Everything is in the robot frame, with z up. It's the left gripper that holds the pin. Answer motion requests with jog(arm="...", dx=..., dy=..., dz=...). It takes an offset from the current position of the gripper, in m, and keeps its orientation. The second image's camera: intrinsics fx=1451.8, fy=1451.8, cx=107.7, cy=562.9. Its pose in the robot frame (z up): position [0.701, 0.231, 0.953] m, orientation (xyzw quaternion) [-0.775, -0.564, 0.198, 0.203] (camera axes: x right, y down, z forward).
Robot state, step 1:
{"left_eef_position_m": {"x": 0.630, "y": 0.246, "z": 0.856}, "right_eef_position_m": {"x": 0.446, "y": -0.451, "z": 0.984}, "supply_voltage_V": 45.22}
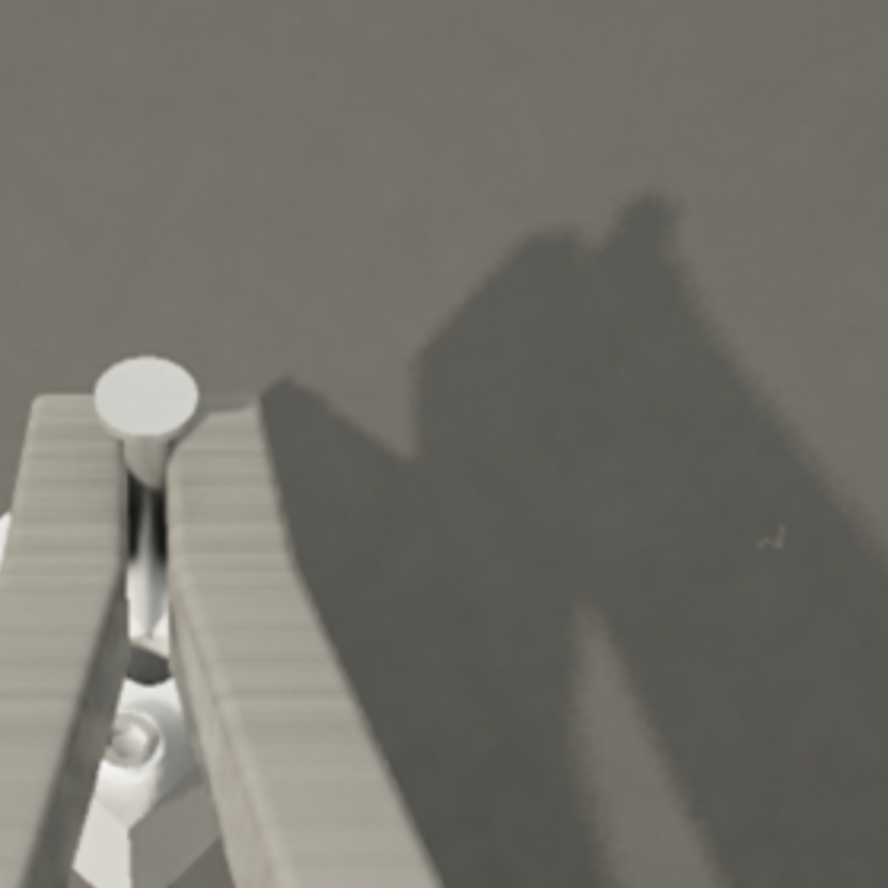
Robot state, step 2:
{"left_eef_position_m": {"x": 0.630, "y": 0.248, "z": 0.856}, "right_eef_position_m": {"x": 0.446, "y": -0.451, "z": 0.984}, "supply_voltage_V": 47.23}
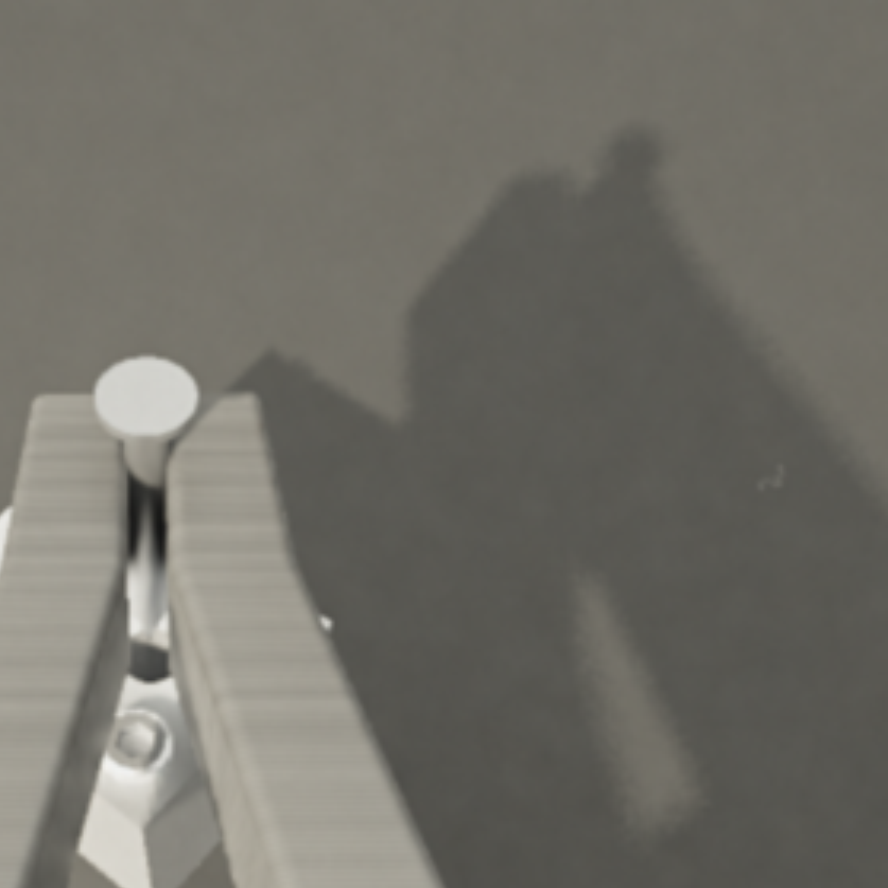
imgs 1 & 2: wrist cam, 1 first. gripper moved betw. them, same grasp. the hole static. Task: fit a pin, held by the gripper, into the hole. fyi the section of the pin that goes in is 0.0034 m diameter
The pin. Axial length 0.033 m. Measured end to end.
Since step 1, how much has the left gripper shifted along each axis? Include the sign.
{"x": 0.000, "y": 0.002, "z": 0.000}
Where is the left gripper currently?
{"x": 0.630, "y": 0.248, "z": 0.856}
